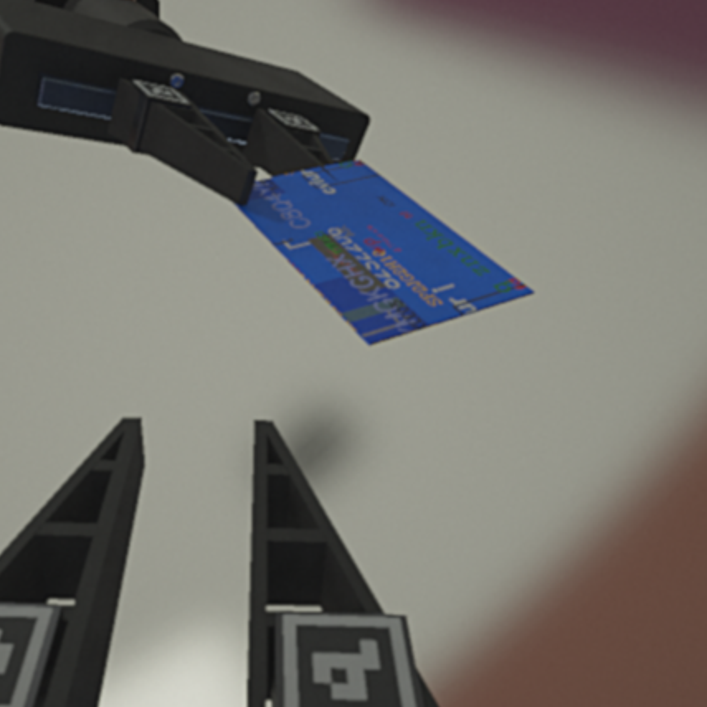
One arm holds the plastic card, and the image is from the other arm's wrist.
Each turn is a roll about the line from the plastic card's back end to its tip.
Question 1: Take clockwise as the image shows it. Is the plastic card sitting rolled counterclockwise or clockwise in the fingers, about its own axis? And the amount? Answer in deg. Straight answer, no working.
counterclockwise, 19 degrees
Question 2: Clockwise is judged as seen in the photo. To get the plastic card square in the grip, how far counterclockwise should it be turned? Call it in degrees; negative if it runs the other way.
-19
